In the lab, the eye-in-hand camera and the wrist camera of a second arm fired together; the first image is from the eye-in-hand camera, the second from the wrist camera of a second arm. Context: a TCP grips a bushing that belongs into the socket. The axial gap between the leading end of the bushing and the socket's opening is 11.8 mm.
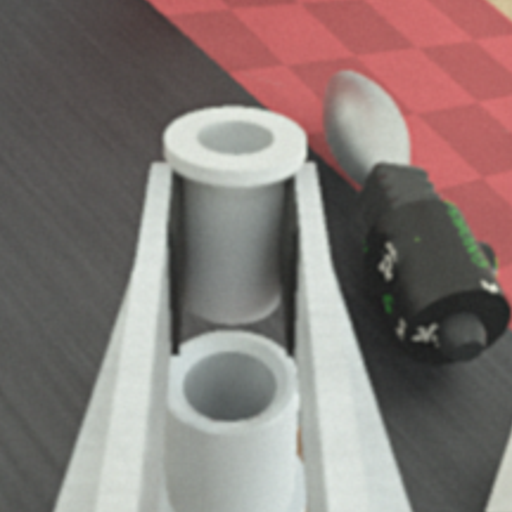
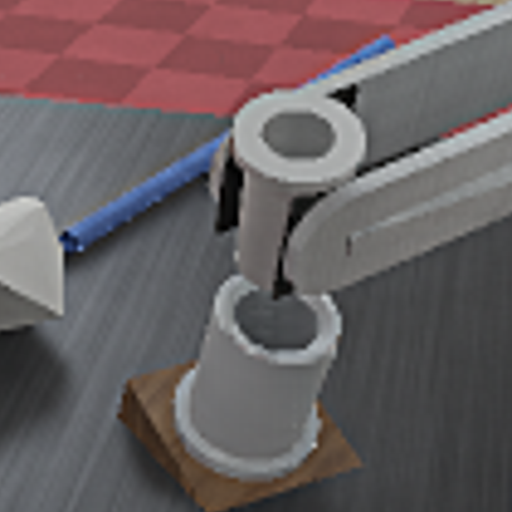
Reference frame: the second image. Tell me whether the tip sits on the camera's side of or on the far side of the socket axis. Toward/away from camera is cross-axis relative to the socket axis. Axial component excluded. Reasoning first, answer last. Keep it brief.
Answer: The second image: tip at (280, 258), socket at (279, 313)
The first image: tip at (231, 295), socket at (229, 378)
Let g be the gap along the axis, d the offset away from the second image's camera, and s the offset to the right in the second image
s ≈ -2.1 mm
In the second image it looks 7.0 mm out along the axis: 0.72 g + 0.7 d = 7.0
In the first image it looks 10.2 mm out along the axis: 0.68 g - 0.56 d - 0.48 s = 10.2
Solving: g = 11.8 mm, d = -2.1 mm
Answer: camera's side
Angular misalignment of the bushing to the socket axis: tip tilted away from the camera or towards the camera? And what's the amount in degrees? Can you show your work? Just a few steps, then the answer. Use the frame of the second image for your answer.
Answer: Tip at (280, 258)
20 mm back along its center line: (296, 148)
If it were straight, that would be at (316, 143)
The difference has a component of 9.2 px towards the camera
At about 5.1 px/mm, that's 9.2 / 5.1 = 1.8 mm
Its tail end leans asin(1.8 / 20) = 5° that way, so its tip points away from the camera
Answer: away, 5 degrees
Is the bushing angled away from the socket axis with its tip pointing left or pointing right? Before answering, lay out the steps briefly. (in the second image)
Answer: Tip at (280, 258)
20 mm back along its center line: (296, 148)
If it were straight, that would be at (316, 143)
The difference has a component of 16.9 px left
At about 8.11 px/mm, that's 16.9 / 8.11 = 2.1 mm
Its tail end leans asin(2.1 / 20) = 6° that way, so its tip points right
Answer: right
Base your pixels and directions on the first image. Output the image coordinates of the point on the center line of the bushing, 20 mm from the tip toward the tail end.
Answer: (234, 154)
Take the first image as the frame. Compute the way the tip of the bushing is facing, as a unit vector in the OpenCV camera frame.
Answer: [-0.02, 0.88, 0.48]
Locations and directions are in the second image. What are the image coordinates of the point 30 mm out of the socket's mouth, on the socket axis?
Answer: (332, 149)
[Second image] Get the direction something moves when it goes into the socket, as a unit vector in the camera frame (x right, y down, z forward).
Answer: [-0.14, 0.67, 0.73]
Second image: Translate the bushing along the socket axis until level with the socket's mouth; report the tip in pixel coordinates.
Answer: (261, 318)
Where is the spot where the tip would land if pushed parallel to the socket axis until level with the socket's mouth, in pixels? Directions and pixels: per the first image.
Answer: (231, 361)
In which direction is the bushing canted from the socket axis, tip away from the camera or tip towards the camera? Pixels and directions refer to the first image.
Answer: towards
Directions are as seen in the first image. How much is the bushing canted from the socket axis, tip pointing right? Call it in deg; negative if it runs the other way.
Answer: -1
